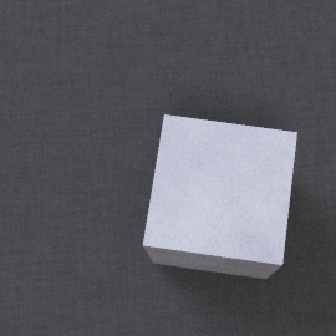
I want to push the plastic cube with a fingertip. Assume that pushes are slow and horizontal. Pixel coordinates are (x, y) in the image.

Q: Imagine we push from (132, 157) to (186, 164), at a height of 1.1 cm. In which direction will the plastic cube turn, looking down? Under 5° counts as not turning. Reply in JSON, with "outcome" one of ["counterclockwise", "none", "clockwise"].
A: {"outcome": "clockwise"}
